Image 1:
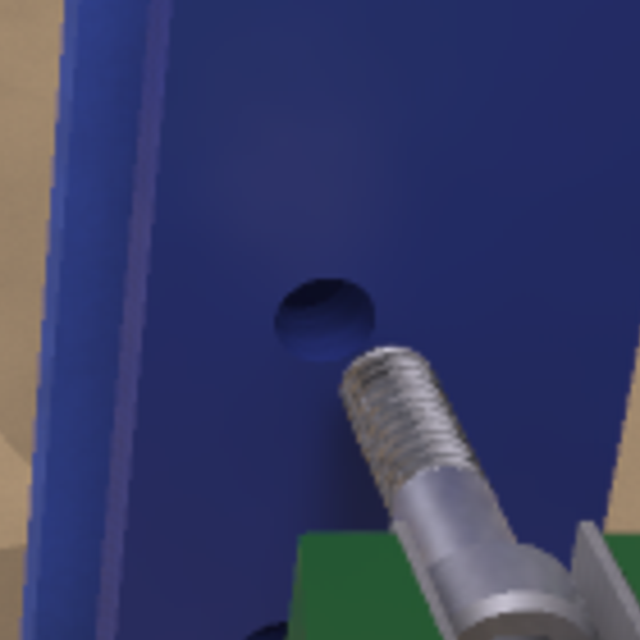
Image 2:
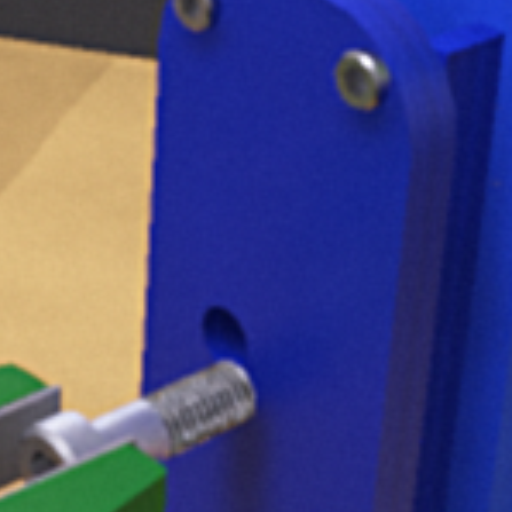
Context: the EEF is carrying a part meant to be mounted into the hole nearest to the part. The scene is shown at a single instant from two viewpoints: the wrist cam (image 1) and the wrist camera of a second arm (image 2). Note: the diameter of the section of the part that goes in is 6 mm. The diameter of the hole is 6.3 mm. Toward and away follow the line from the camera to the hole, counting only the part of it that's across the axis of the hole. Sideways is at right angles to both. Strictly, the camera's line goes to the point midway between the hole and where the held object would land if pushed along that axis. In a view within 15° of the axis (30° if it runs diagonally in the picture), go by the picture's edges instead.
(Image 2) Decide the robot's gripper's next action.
Shift the part 4.9 mm toward the top of the picture and 0.5 mm away from the viewer. Then push it straight in.
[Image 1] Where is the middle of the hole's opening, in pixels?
(325, 320)
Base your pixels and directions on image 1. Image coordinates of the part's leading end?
(386, 382)
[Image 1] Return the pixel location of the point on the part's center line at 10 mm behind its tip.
(437, 496)
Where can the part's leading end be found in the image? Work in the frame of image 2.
(235, 390)
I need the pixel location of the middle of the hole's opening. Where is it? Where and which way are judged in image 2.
(224, 337)
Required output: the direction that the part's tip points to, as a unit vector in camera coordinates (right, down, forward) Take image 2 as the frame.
[0.79, -0.25, 0.55]
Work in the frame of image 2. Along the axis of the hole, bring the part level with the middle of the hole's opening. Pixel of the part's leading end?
(249, 384)
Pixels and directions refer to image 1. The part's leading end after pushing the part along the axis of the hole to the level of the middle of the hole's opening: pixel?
(377, 364)
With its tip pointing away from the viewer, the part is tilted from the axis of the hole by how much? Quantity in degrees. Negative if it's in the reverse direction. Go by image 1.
-1
